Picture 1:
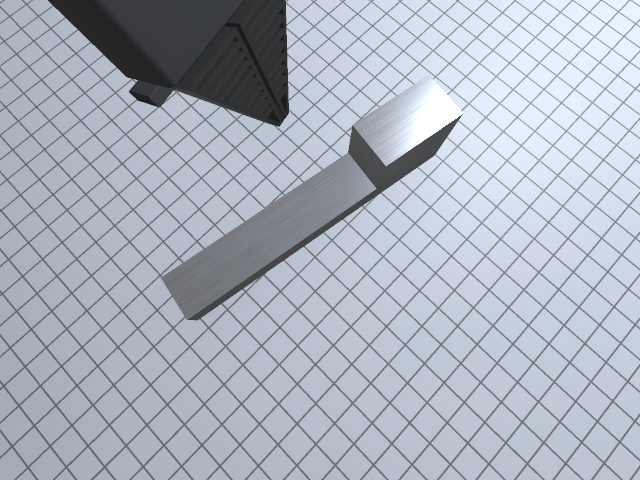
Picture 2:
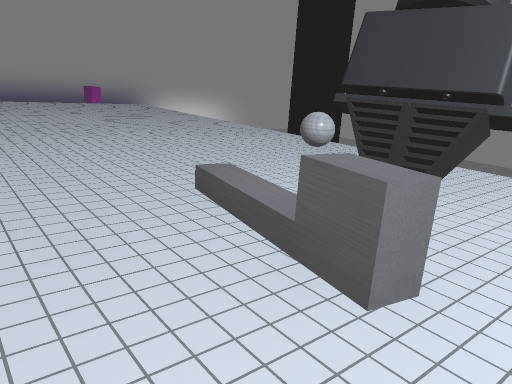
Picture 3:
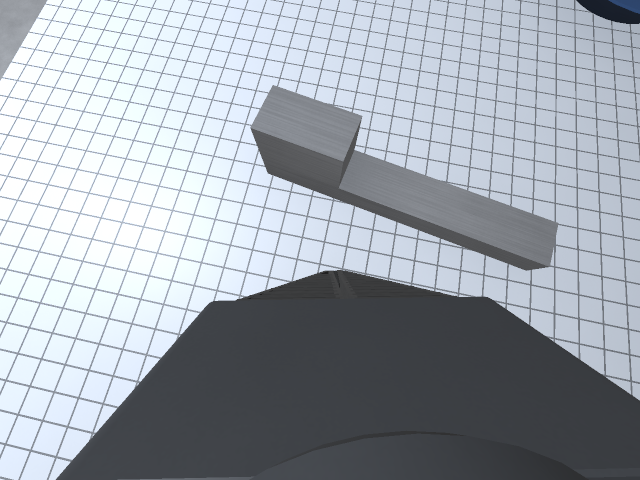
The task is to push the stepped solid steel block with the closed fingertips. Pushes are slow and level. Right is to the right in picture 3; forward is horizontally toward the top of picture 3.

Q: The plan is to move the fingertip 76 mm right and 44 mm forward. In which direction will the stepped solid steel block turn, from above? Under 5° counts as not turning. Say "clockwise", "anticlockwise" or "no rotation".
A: anticlockwise

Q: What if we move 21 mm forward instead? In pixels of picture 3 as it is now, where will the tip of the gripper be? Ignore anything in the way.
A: (334, 241)

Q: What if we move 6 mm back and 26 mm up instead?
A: (338, 286)
